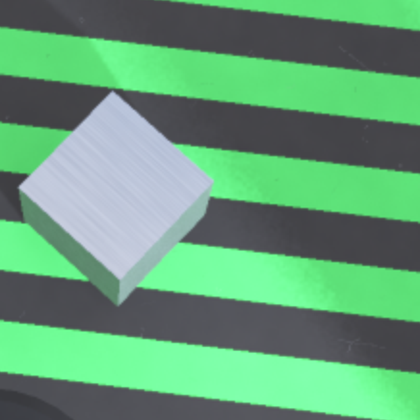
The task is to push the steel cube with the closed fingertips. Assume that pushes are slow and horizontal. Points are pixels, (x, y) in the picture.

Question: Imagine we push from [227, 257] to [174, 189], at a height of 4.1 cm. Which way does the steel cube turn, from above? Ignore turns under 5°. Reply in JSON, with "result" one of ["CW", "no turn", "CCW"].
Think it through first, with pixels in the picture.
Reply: In the picture, it goes mostly up.
The center of mass is at [115, 201]. Projected to the push's height, it's at [115, 192].
The push's line passes right of the center of mass.
Pushing up, right of the center of mass, turns it counterclockwise.
Answer: {"result": "CCW"}
